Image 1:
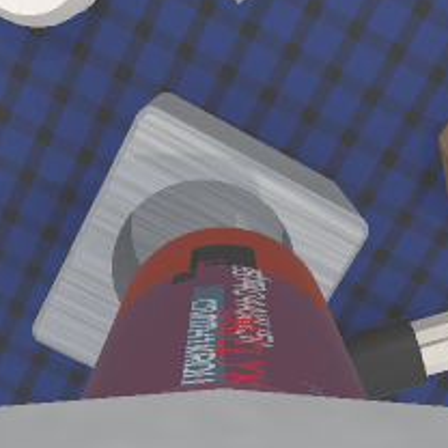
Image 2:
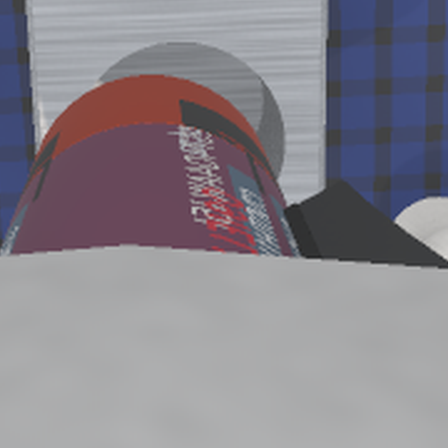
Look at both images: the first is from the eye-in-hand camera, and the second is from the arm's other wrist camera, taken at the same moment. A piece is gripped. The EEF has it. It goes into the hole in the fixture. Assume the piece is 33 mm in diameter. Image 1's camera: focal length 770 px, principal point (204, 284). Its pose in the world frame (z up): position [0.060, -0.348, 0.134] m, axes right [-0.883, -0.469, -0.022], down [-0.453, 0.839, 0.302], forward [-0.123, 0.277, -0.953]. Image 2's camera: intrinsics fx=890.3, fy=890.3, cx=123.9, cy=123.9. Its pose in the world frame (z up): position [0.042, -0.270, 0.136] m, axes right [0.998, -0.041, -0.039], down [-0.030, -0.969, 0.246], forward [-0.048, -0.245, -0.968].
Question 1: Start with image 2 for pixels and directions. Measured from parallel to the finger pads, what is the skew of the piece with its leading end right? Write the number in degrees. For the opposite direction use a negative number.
0
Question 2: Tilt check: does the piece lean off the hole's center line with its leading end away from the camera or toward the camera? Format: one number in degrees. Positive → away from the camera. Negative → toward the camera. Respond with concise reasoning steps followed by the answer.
If it were straight, the piece would be seen about 18° from end-on
It's seen about 20° from end-on
Its tail end leans 20 - 18 = 2° away from the camera, so its leading end points toward the camera
Answer: -2
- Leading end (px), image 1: (223, 327)
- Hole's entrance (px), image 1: (203, 271)
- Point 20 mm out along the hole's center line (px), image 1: (200, 306)
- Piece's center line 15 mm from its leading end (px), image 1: (223, 362)
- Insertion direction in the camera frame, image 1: [0.02, -0.30, 0.95]
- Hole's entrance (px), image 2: (179, 146)
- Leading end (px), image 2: (150, 189)
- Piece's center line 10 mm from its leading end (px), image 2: (151, 216)
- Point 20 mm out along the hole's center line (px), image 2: (182, 184)
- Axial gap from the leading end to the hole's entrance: 23.5 mm
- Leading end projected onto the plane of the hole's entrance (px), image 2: (152, 144)
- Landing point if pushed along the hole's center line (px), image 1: (223, 283)
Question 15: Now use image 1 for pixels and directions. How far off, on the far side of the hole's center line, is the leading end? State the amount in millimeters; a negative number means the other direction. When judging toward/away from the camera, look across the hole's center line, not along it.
2.3
